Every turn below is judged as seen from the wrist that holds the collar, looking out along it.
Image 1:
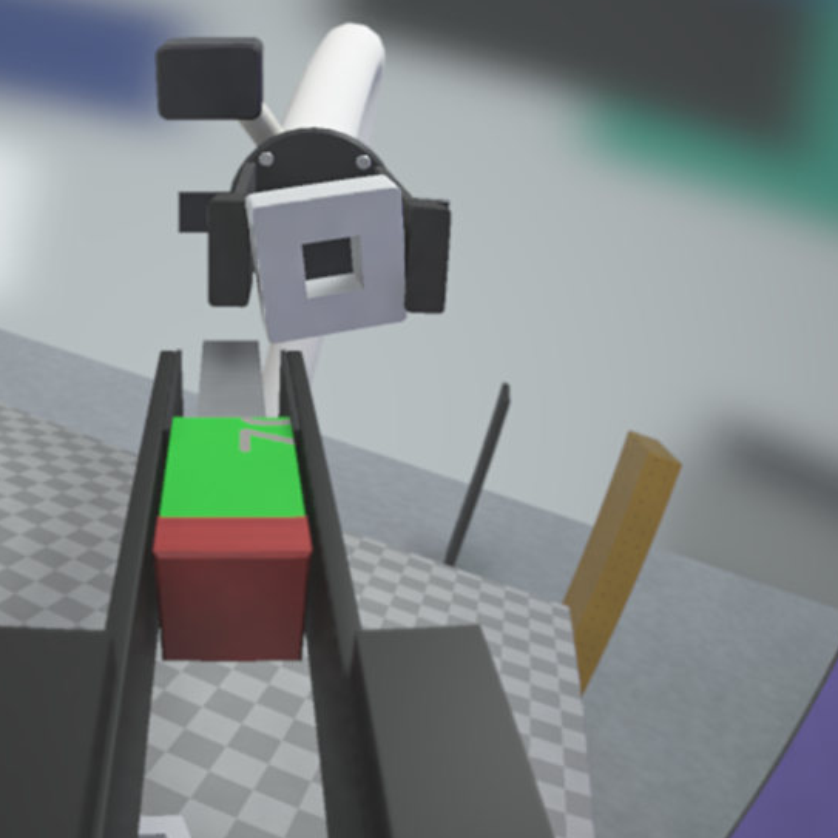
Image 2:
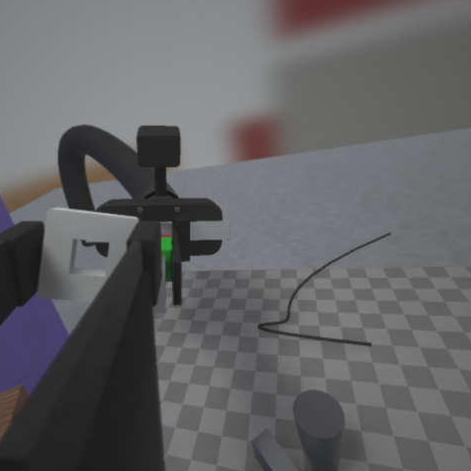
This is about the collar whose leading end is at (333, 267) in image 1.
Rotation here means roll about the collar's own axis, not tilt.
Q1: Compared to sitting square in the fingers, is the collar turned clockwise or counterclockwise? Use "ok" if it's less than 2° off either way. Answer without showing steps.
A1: Clockwise
